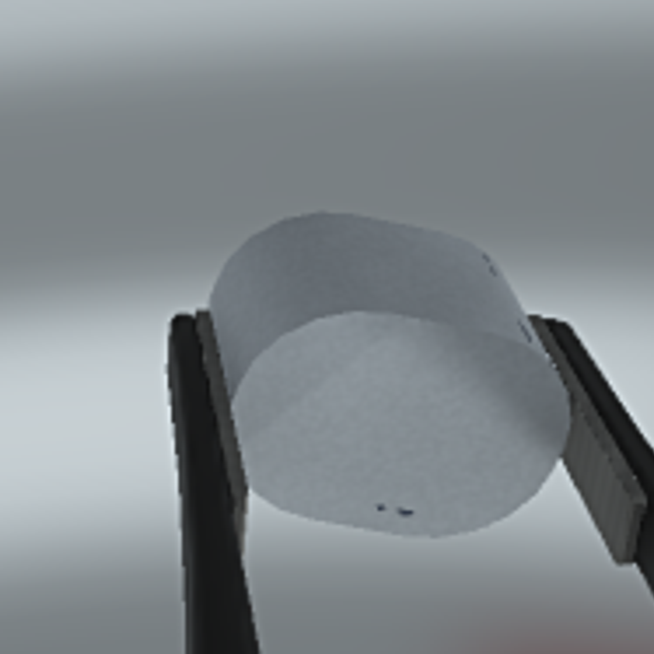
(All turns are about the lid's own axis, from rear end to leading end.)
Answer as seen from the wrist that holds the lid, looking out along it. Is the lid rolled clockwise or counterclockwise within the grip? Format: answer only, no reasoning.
clockwise
